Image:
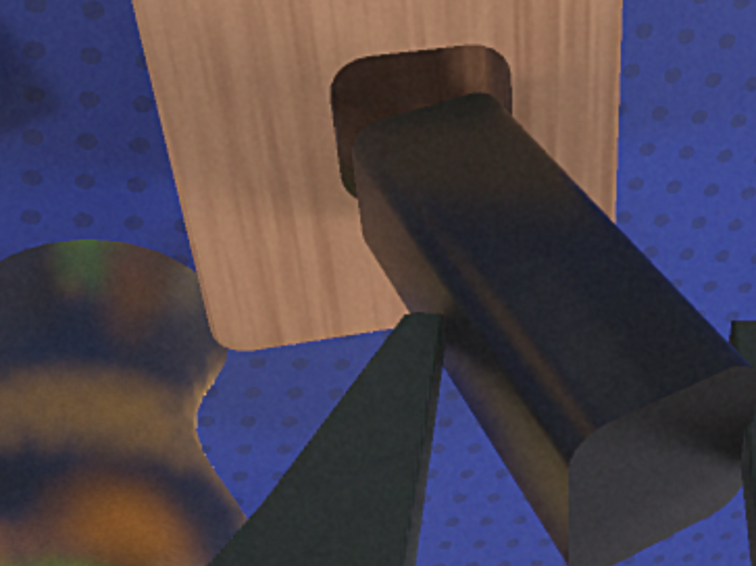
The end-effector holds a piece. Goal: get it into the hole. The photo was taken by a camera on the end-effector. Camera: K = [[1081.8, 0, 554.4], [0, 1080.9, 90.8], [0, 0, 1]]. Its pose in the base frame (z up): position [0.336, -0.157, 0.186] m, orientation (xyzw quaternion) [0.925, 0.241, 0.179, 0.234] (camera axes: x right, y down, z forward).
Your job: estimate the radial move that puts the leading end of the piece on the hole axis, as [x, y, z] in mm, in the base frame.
[-2.8, 4.2, 0.0]
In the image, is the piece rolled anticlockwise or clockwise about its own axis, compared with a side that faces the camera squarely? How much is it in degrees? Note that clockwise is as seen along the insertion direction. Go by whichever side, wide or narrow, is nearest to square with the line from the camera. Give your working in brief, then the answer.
Across its tip, its midline runs from (357, 195) to (502, 150)
Square to the camera, that would run from (368, 221) to (493, 124)
So it's rolled about 26° clockwise
Final answer: Clockwise, 26 deg
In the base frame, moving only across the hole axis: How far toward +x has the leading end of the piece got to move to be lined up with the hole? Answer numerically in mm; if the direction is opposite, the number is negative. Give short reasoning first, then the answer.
Move to the right ≈ 0.5 mm, along [0.78, 0.63, 0.00]
Move further from the camera ≈ -5.1 mm, along [0.63, -0.78, 0.00]
x: 0.5 × 0.78 + -5.1 × 0.63 = -2.8 mm
Final answer: -2.8
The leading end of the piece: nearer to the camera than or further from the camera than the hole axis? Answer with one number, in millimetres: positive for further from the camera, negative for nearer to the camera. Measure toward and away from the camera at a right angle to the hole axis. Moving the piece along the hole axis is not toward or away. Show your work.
Tip at (431, 172), hole at (425, 127)
Gap along the axis ≈ 4.8 mm
Pushed straight in, it lands at (428, 154)
Its miss has a component of 27.1 px further from the camera
Scale that way ≈ 5.35 px/mm
Offset = 27.1 / 5.35 = 5.1 mm
Final answer: 5.1
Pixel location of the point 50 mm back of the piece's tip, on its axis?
(602, 392)
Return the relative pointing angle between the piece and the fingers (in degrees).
32 deg
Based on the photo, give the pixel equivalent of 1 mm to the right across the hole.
6.6
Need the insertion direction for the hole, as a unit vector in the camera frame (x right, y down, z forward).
[-0.22, -0.52, 0.83]
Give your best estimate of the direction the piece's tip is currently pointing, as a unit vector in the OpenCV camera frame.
[-0.48, -0.46, 0.75]
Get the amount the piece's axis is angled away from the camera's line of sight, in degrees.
41 deg
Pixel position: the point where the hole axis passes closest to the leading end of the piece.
(429, 144)
